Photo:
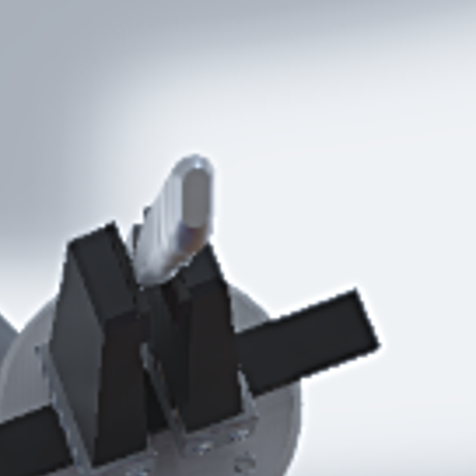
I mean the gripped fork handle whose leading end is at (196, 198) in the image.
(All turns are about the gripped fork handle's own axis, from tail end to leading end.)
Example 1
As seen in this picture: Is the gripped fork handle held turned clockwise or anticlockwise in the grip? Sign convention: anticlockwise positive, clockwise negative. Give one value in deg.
-21
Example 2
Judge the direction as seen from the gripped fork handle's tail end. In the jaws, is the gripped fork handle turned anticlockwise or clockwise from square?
Anticlockwise
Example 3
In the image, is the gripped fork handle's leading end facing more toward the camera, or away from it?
Toward
